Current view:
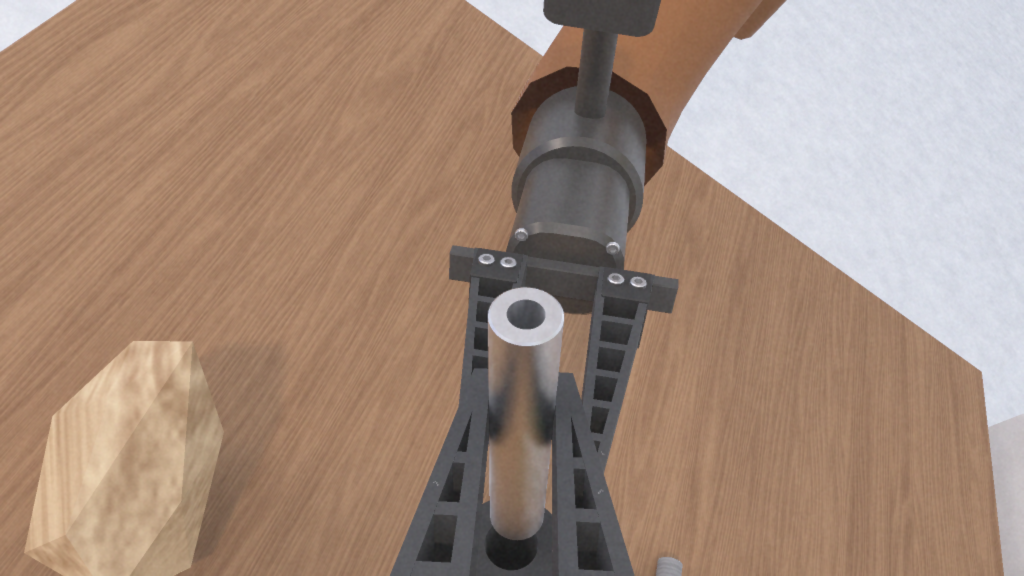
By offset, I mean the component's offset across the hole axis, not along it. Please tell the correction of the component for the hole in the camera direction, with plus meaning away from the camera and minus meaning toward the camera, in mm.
-3 mm
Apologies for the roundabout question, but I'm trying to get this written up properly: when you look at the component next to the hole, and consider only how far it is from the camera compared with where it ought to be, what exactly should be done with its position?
Move it closer to the camera
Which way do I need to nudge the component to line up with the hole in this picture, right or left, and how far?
Left, 1 mm
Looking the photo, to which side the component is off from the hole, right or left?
Right
